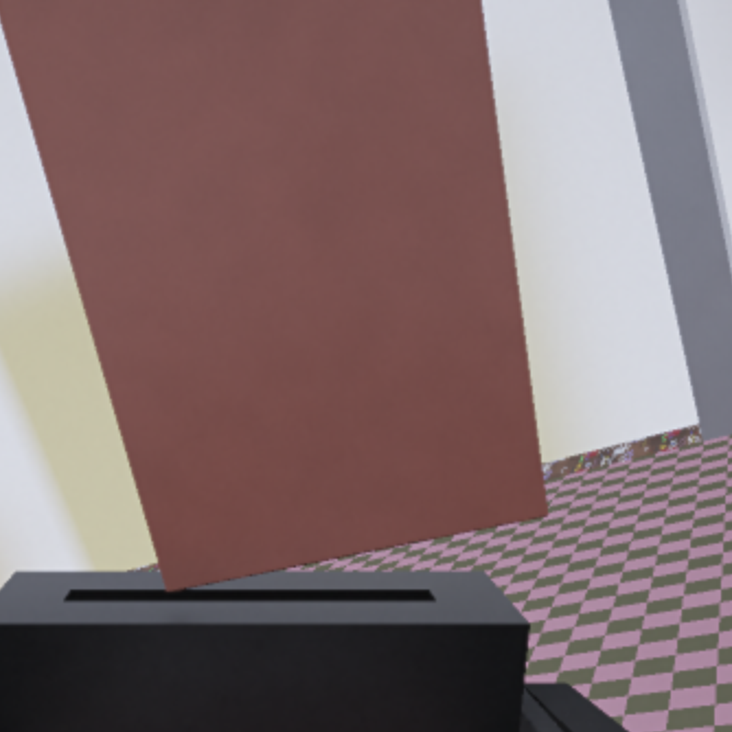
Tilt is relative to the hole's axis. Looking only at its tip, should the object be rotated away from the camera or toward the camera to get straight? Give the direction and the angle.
Toward the camera, 3°
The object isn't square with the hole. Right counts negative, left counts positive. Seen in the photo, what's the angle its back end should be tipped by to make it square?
-14°
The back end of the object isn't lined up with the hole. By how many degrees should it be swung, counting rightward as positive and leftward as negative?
+14°
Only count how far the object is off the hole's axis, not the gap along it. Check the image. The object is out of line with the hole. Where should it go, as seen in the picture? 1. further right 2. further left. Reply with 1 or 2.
2
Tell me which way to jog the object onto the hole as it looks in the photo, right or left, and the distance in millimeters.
Left, 9 millimeters
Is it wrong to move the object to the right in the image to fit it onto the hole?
Yes
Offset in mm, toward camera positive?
5 mm
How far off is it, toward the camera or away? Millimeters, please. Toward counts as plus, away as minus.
+5 mm
